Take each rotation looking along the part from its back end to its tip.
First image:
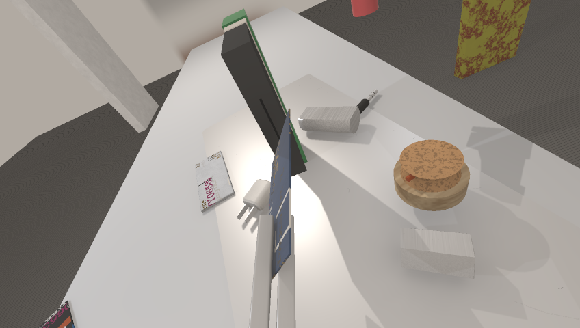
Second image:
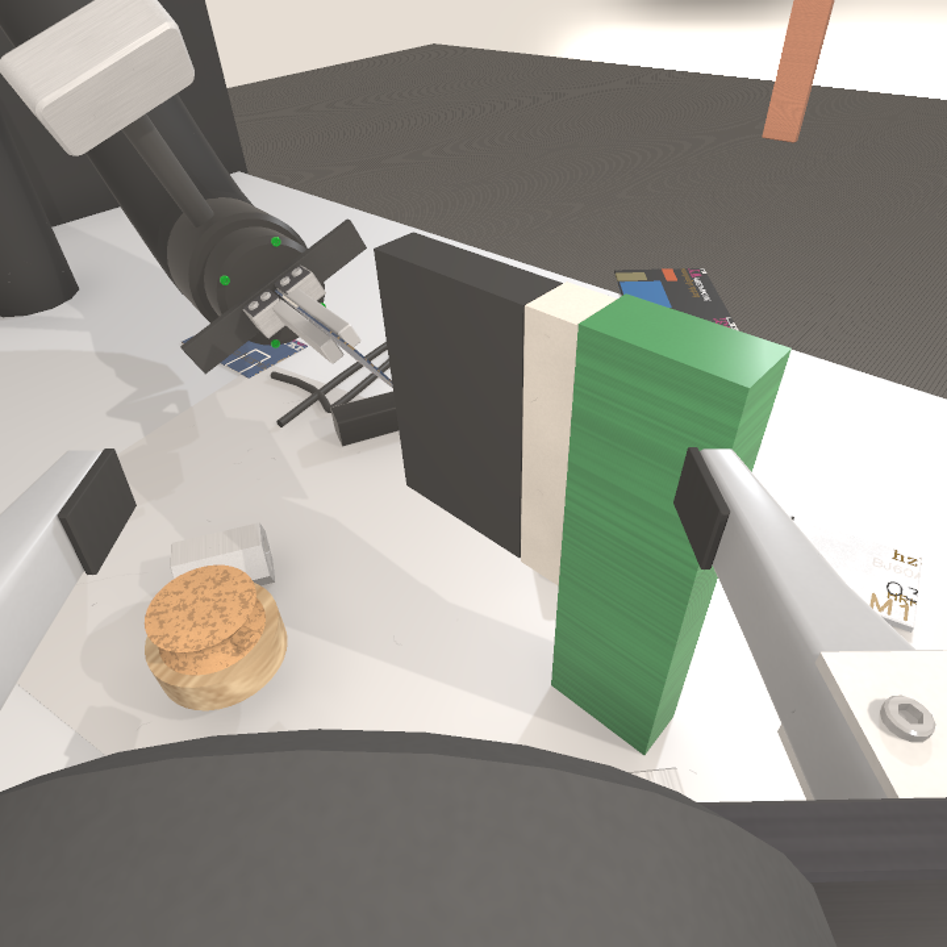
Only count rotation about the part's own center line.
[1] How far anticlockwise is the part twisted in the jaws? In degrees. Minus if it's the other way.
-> -13
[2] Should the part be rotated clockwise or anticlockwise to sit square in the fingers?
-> Anticlockwise
